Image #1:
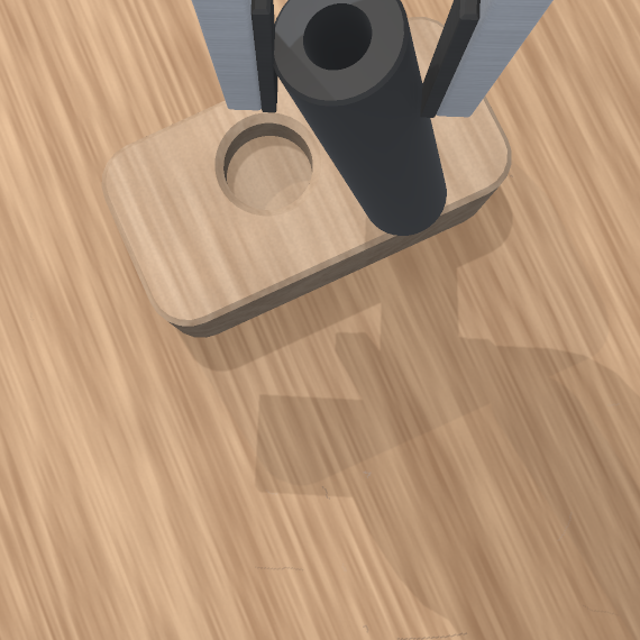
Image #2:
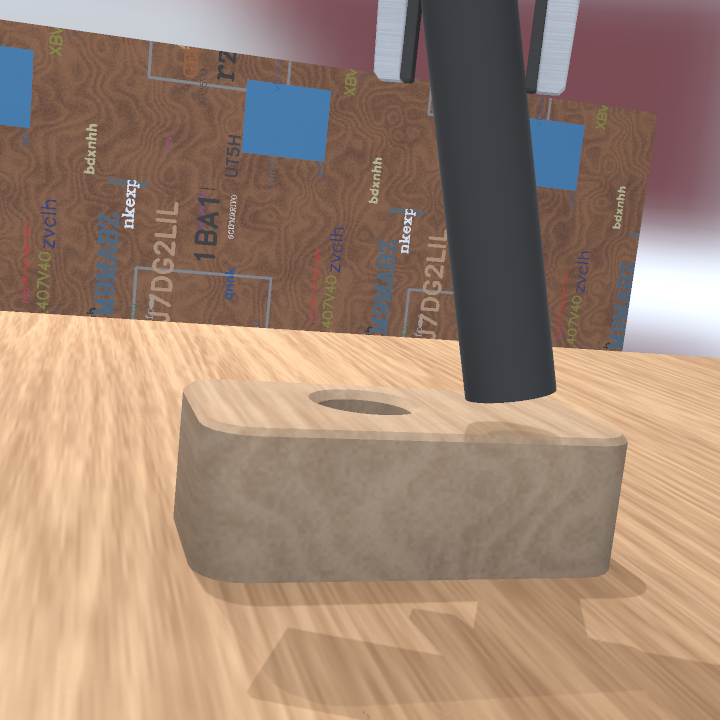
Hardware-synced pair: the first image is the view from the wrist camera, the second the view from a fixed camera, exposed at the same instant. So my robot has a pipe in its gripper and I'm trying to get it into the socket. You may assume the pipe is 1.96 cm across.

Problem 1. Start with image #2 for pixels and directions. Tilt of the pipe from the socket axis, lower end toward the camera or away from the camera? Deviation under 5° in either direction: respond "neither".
neither
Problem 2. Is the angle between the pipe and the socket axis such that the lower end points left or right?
Right
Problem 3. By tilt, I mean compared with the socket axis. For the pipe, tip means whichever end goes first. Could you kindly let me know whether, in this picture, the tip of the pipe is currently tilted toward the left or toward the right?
The tip is tilted toward the right.
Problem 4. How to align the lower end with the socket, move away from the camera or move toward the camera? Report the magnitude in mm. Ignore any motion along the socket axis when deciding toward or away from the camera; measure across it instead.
Away, 11.7 mm
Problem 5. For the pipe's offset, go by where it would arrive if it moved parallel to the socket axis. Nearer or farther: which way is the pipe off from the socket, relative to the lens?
Nearer
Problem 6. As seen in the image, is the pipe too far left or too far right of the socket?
Too far right
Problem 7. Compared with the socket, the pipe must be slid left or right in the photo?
Left
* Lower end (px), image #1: [404, 195]
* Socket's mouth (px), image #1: [267, 163]
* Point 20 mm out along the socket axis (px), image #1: [264, 137]
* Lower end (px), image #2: [510, 393]
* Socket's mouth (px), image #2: [365, 401]
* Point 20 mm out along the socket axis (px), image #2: [374, 315]
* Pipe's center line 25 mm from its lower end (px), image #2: [498, 278]
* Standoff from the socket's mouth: 7.9 mm
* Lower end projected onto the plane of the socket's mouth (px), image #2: [505, 429]
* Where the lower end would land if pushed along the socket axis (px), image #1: [400, 203]
